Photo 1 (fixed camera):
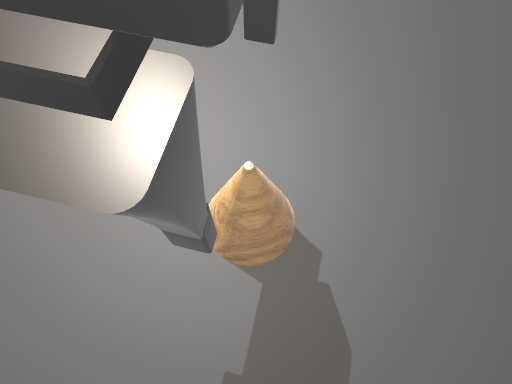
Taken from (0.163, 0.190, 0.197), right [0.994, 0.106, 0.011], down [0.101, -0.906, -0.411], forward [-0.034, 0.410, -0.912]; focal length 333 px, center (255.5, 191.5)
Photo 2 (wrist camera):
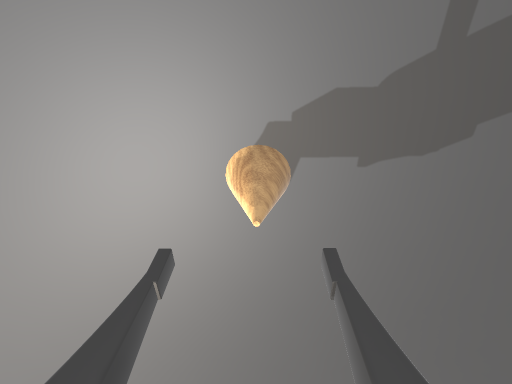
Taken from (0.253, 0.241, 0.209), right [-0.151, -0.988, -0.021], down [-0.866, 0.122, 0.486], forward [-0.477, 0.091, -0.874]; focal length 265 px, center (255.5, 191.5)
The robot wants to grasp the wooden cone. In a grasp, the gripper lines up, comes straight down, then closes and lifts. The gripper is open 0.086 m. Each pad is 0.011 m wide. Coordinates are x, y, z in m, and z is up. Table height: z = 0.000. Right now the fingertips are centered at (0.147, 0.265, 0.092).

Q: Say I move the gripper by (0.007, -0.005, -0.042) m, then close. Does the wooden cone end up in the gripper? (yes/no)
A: yes
